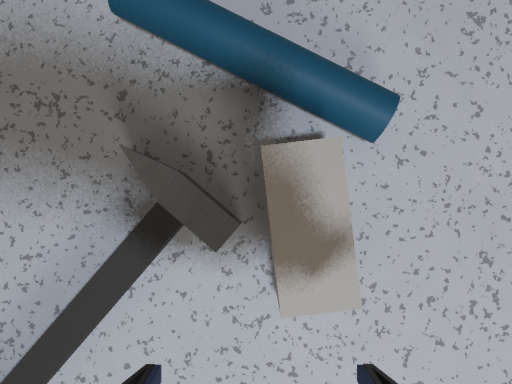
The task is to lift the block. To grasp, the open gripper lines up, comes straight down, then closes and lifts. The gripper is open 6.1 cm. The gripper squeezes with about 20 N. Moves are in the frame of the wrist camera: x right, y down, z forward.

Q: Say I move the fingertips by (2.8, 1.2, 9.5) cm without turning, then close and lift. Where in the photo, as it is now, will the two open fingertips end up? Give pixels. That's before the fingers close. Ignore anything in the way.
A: (253, 308) and (357, 308)

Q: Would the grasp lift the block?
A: No

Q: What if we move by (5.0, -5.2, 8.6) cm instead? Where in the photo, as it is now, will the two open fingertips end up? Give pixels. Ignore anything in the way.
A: (293, 200) and (402, 199)

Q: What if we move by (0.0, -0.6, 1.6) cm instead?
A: (174, 333) and (343, 333)

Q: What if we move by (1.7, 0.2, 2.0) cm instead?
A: (223, 350) and (387, 349)

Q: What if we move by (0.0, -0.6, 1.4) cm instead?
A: (172, 335) and (345, 335)

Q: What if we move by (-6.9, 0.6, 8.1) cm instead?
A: (75, 307) and (187, 307)
